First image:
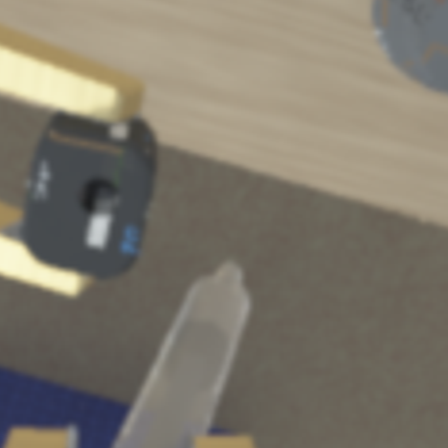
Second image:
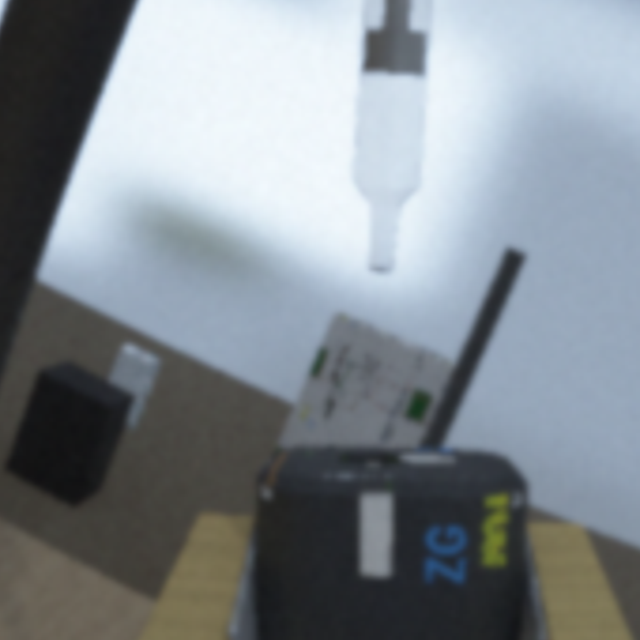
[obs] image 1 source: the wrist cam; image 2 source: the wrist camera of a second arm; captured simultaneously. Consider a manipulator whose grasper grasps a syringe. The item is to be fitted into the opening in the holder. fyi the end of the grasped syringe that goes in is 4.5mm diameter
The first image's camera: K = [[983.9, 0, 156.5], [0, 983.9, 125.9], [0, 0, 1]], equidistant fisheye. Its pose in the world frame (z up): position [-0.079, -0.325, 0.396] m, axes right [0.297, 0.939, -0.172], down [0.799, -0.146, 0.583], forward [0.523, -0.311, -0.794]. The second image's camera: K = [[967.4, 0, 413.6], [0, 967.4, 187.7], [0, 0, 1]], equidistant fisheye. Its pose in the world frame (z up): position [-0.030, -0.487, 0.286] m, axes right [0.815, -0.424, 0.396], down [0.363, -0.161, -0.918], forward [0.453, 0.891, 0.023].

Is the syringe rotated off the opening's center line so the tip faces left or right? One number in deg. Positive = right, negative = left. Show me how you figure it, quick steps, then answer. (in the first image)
Tip at x=231, y=272
50 mm back along its center line: x=166, y=430
If it were straight, that would be at x=251, y=437
The difference has a component of 85.2 px left
At about 8.12 px/mm, that's 85.2 / 8.12 = 10.5 mm
Its rear end leans asin(10.5 / 50) = 12° that way, so its tip points right
So: 12
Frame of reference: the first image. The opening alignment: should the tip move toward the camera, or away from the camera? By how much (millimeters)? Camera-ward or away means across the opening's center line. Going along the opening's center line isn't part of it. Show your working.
The first image: tip at x=231, y=272, opening at x=99, y=197
The second image: tip at x=380, y=269, opening at x=369, y=458
Let g be the gap along the axis, d the offset away from the first image's camera, and s the offset to the right in the first image
s ≈ 24.0 mm
In the first image it looks 7.7 mm out along the axis: 0.35 g + 0.92 d - 0.17 s = 7.7
In the second image it looks 26.0 mm out along the axis: 0.98 g + 0.03 d + 0.17 s = 26.0
Solving: g = 22.2 mm, d = 4.3 mm
So: toward, 4.3 mm
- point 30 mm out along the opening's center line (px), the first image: x=85, y=261
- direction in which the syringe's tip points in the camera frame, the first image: [0.23, -0.26, 0.94]
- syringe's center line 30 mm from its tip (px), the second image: x=394, y=51
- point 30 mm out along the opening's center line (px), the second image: x=376, y=195
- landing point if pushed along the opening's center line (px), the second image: x=376, y=428
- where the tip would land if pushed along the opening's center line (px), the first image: x=225, y=224
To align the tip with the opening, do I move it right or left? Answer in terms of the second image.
left
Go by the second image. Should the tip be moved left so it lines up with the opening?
yes
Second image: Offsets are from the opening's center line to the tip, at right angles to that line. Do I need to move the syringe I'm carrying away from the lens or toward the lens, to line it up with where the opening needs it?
I need to move it toward the lens.
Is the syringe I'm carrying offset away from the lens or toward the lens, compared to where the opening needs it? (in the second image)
It's offset away from the lens.
